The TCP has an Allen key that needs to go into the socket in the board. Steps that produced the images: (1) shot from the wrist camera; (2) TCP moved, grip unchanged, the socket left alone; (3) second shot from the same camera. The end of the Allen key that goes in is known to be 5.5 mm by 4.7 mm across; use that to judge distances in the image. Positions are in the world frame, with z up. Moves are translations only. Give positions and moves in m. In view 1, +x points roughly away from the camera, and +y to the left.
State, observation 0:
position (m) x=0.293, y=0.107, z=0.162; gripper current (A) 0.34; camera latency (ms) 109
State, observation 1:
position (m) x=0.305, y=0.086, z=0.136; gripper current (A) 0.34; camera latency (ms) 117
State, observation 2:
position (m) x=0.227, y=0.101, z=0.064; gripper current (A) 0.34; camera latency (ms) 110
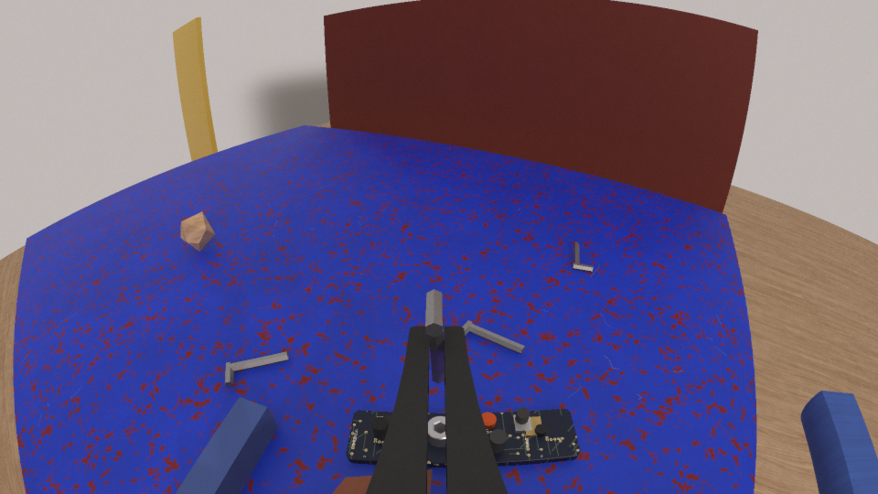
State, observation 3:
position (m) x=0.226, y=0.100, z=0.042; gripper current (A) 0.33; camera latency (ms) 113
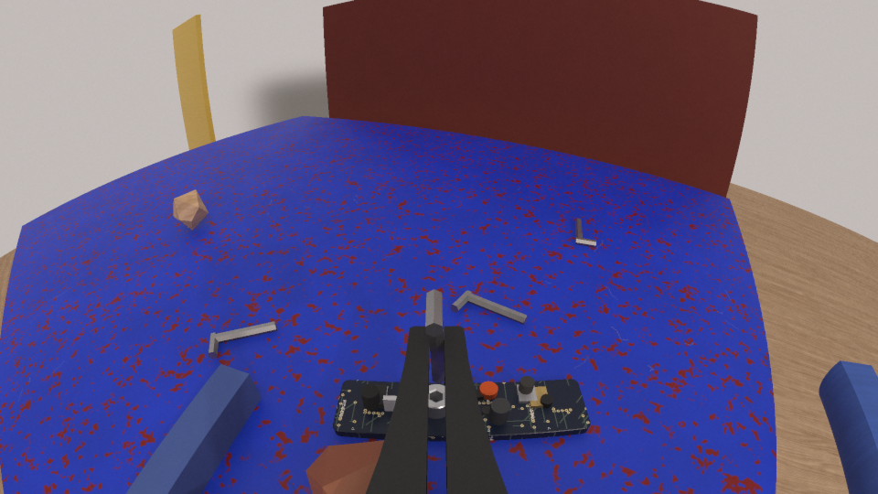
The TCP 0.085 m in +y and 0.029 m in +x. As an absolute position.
x=0.255, y=0.185, z=0.042
